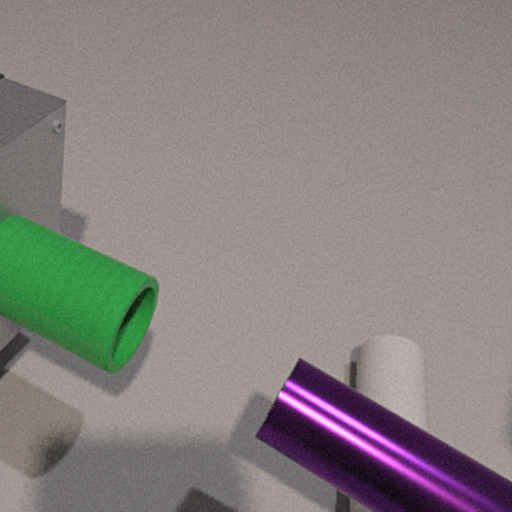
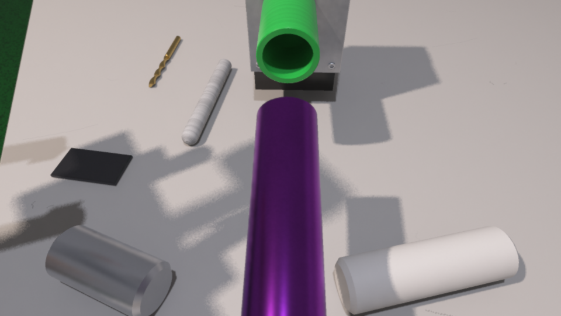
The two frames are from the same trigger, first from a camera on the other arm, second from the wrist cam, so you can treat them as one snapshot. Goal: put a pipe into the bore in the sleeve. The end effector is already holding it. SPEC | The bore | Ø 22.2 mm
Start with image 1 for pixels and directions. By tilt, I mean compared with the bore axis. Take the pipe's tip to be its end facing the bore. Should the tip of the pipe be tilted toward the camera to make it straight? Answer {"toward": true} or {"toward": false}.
{"toward": false}
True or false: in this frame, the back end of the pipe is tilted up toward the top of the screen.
False
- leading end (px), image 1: (277, 396)
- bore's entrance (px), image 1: (134, 325)
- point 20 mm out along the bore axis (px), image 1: (204, 360)
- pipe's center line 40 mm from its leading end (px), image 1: (443, 498)
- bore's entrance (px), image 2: (287, 57)
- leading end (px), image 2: (286, 117)
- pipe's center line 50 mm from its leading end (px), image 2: (284, 255)
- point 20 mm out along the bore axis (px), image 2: (287, 85)
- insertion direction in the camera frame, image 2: [0.03, -0.74, 0.67]
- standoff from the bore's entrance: 39.1 mm
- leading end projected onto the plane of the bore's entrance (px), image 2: (288, 57)
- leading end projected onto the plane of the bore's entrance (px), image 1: (134, 325)
